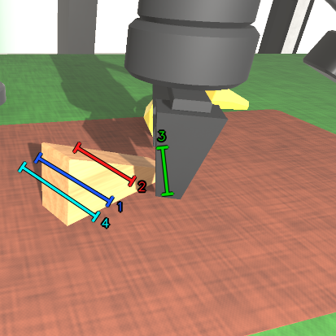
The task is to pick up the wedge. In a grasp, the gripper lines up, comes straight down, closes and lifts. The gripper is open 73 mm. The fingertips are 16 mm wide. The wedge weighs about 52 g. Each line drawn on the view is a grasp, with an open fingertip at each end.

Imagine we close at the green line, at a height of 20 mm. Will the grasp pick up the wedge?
No.
